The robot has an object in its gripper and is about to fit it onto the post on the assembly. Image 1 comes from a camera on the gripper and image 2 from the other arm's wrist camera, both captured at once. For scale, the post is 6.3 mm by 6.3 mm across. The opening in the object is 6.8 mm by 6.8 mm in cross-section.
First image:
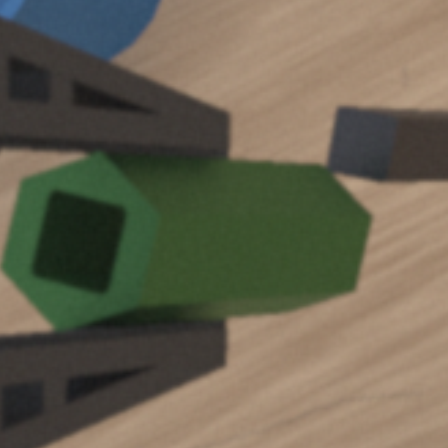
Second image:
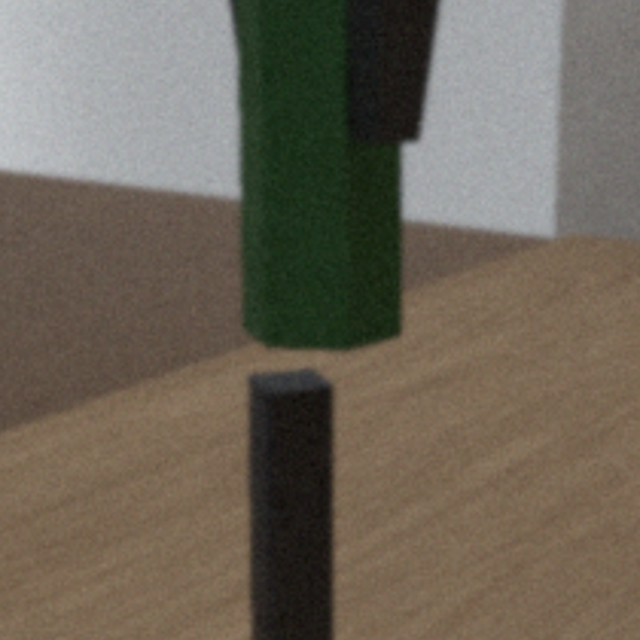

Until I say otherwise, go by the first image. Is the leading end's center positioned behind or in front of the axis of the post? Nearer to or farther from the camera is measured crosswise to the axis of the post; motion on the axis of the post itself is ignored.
behind

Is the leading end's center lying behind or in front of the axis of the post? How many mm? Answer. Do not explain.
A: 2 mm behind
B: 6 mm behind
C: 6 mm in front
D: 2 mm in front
A

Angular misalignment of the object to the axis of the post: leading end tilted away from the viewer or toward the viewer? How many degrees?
0.8° away

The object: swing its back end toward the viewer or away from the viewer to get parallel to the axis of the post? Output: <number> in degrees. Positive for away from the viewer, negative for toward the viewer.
0.8

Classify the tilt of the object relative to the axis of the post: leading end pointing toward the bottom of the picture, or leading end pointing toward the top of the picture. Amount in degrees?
2.0° down

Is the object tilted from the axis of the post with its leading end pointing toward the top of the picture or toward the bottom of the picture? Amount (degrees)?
2.0° down

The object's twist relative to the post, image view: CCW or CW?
CW

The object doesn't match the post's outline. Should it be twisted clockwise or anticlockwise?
anticlockwise

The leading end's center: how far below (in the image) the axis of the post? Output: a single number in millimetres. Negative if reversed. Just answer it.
8

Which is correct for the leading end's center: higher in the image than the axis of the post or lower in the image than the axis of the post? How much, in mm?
8 mm lower
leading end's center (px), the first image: (307, 238)
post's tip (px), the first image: (361, 144)
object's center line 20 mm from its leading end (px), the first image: (173, 240)
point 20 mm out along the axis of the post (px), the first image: (236, 143)
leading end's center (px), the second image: (321, 336)
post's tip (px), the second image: (290, 380)
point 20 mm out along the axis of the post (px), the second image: (289, 158)
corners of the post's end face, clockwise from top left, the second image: (246, 374), (312, 368), (335, 386), (268, 392)
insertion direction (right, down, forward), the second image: [0.01, 0.96, 0.29]
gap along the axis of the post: 6 mm
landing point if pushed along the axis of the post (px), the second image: (321, 405)
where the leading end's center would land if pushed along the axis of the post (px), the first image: (343, 235)

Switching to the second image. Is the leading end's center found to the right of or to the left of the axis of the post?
right

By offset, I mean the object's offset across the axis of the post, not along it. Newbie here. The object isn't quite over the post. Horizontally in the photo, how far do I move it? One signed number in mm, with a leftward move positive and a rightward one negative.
+3 mm
